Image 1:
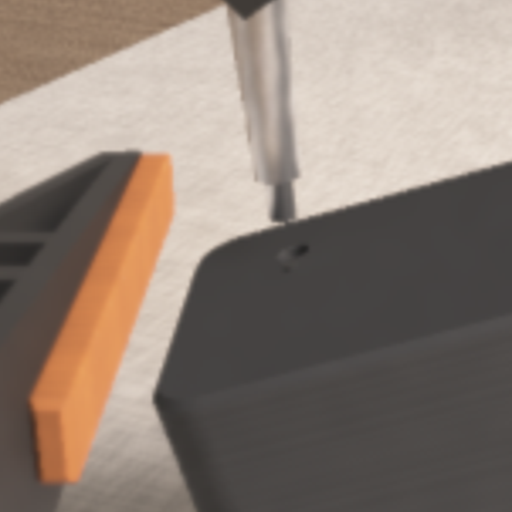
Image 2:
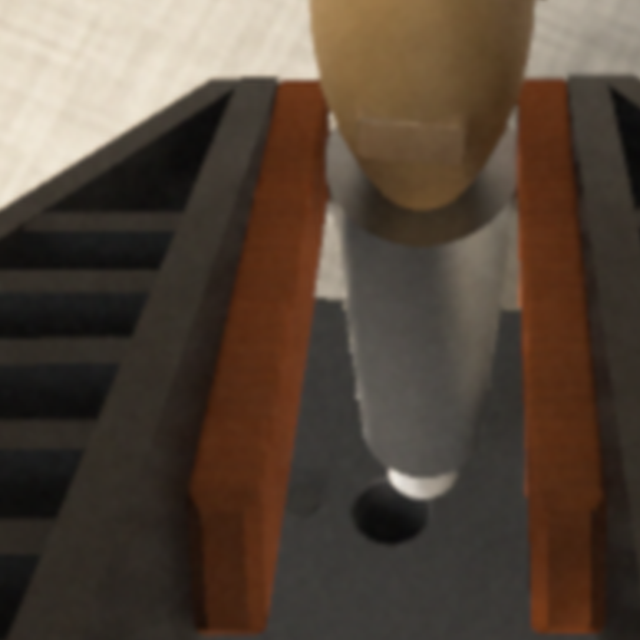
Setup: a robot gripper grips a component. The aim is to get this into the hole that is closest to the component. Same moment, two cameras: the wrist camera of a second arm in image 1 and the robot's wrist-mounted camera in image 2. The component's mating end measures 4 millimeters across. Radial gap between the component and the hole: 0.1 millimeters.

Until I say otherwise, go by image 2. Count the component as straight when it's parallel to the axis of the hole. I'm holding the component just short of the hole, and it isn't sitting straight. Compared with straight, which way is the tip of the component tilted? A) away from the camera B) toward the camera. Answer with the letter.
A
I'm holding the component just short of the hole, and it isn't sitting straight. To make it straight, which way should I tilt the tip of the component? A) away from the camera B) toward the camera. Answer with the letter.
B
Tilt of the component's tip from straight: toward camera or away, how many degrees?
Away, 12°
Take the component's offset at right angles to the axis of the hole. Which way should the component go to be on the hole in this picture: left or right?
left
